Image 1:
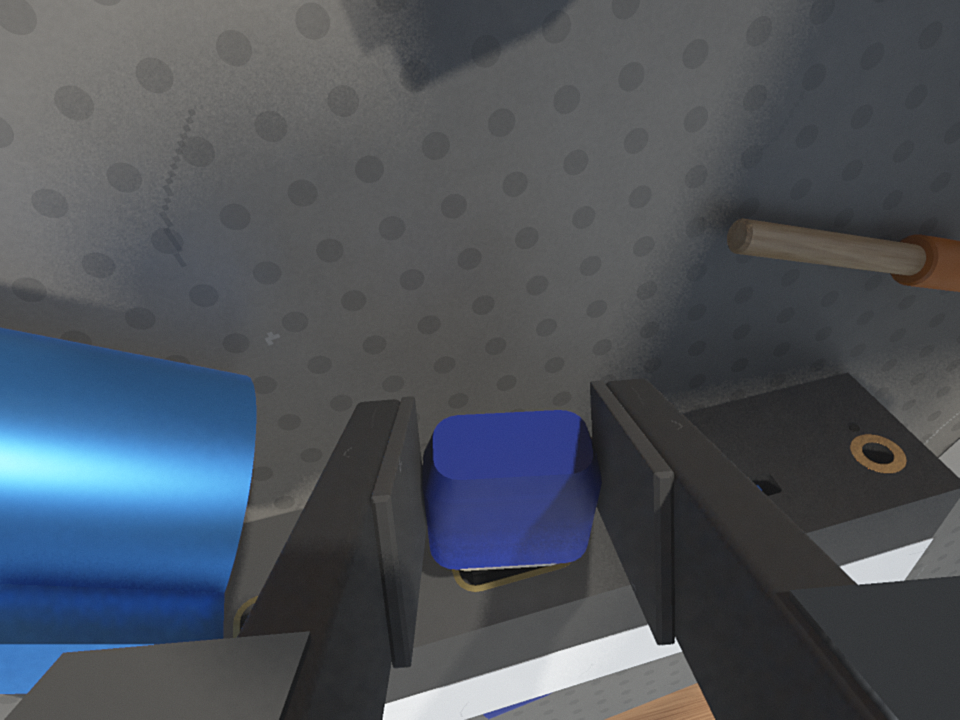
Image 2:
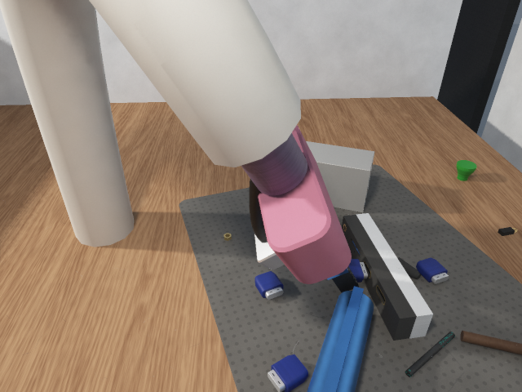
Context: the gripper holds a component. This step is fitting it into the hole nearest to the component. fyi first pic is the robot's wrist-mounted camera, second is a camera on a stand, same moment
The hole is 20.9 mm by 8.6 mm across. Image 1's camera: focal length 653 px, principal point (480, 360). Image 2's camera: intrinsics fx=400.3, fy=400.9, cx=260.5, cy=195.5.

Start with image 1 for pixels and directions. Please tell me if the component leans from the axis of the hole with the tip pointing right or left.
Left

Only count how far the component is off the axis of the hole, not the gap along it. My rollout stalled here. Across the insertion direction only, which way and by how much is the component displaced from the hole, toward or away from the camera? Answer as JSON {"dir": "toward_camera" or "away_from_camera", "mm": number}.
{"dir": "toward_camera", "mm": 0.9}

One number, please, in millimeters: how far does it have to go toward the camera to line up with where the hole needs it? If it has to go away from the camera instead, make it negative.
-0.9 mm

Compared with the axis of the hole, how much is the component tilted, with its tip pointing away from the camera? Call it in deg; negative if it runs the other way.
4.5

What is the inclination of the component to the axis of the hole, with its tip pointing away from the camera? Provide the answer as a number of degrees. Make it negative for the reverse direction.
4.5

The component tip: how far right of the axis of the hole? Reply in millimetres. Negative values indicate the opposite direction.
-1.1

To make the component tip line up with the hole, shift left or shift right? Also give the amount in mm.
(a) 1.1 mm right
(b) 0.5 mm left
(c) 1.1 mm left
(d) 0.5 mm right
a

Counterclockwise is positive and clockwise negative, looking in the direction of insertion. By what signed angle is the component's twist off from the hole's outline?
-11.8°

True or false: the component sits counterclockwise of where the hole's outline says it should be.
False.
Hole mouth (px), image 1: (513, 553)
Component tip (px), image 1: (506, 547)
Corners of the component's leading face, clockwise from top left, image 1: (449, 531), (559, 525), (565, 565), (451, 572)
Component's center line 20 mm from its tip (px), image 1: (509, 485)
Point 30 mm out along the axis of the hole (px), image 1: (508, 445)
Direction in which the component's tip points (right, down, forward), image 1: [0.00, 0.70, 0.72]
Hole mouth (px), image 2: (367, 269)
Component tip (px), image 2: (364, 270)
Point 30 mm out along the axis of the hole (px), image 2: (341, 272)
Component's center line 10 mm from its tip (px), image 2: (356, 270)
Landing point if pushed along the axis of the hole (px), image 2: (367, 269)
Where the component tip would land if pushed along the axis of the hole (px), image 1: (507, 558)

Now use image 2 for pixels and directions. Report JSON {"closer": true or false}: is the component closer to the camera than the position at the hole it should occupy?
{"closer": true}
